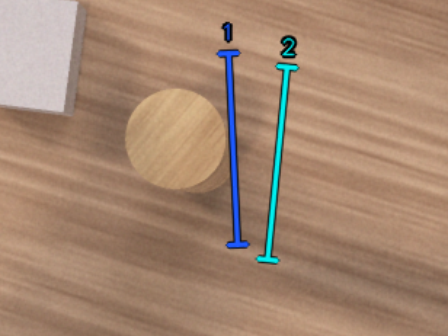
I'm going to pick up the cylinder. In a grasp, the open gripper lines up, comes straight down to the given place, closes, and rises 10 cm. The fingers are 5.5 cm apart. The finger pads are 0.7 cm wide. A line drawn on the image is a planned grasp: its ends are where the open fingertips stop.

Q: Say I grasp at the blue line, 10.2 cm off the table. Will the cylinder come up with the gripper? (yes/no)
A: no
